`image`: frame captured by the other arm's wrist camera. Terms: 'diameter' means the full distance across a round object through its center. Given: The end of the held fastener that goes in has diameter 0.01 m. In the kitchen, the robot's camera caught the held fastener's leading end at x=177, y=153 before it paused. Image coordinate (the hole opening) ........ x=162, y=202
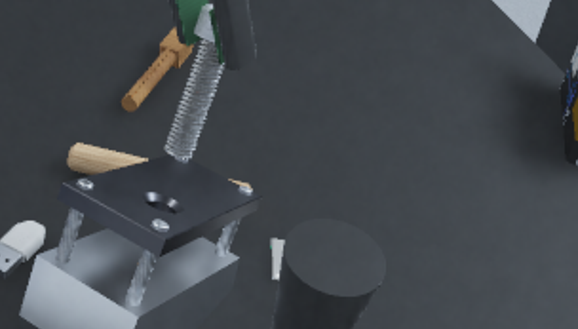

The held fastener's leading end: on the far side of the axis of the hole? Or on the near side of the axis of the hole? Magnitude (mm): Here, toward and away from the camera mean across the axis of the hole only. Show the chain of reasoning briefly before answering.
Tip at x=177, y=153, hole at x=162, y=202
Gap along the axis ≈ 18.6 mm
Pushed straight in, it lands at x=160, y=202
Its miss has a component of 0.8 px to the near side
Scale that way ≈ 1.04 px/mm
Offset = 0.8 / 1.04 = 0.8 mm
Answer: Near side, 0.8 mm
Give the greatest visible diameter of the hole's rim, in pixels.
32 px
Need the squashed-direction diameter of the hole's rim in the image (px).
11 px
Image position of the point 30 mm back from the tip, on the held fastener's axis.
x=207, y=69
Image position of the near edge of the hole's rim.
x=160, y=208
